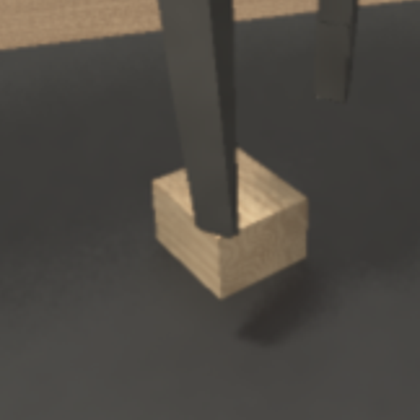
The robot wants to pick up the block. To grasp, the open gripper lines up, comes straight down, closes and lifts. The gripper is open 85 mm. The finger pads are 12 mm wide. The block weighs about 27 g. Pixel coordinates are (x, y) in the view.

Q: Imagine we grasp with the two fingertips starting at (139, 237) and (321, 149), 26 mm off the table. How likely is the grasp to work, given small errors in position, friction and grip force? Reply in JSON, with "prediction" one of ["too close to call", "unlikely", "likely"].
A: {"prediction": "too close to call"}
